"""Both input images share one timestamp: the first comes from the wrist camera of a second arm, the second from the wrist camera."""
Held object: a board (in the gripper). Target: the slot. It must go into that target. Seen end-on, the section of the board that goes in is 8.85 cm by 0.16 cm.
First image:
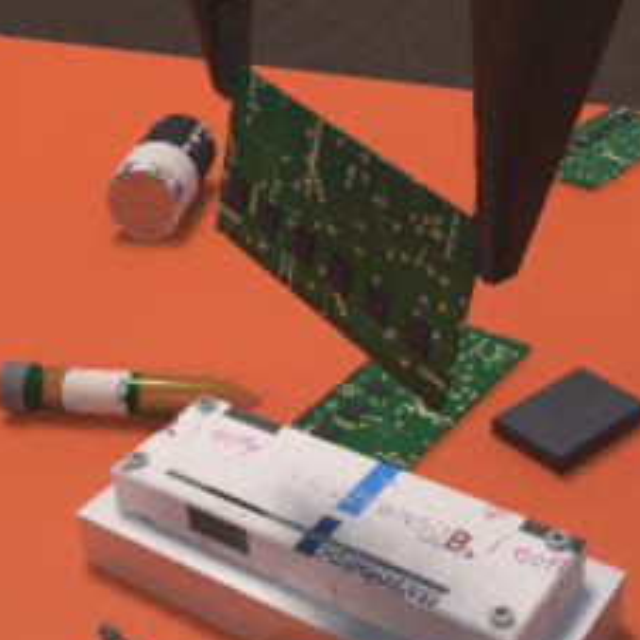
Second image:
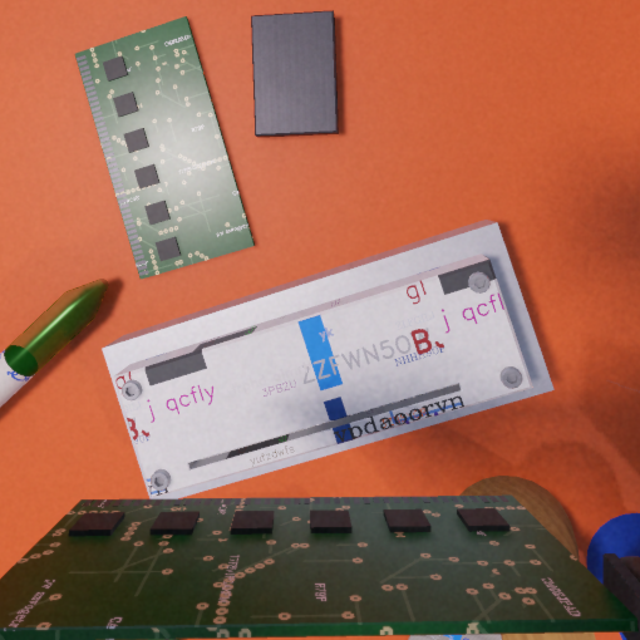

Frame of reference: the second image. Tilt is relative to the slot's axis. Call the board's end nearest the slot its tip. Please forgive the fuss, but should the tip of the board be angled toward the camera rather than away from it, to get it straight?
Yes

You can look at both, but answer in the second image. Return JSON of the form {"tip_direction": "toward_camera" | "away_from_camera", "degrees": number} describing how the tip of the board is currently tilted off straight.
{"tip_direction": "away_from_camera", "degrees": 11}

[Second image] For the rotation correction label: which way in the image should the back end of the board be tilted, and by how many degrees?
Left, 5°

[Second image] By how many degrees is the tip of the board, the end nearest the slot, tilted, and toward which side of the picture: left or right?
5° to the left

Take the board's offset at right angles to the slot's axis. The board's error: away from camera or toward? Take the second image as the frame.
Toward the camera.

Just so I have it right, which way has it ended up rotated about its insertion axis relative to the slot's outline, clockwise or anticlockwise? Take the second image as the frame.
Clockwise
